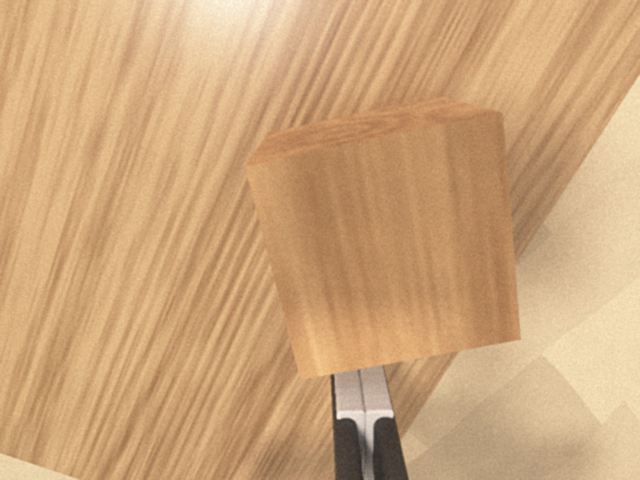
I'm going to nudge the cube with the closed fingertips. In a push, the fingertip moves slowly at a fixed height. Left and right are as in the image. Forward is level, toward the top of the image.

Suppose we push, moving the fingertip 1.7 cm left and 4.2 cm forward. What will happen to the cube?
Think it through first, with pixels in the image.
The push goes from (354, 363) to (299, 240).
In the image, it goes mostly up.
The center of mass is at (377, 222). Projected to the push's height, it's at (374, 214).
The push's line passes left of the center of mass.
Pushing up, left of the center of mass, turns it clockwise.
Answer: It slides, and turns clockwise by about 40° (seen from above).

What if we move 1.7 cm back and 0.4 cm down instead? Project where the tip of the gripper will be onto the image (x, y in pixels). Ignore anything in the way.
(352, 399)
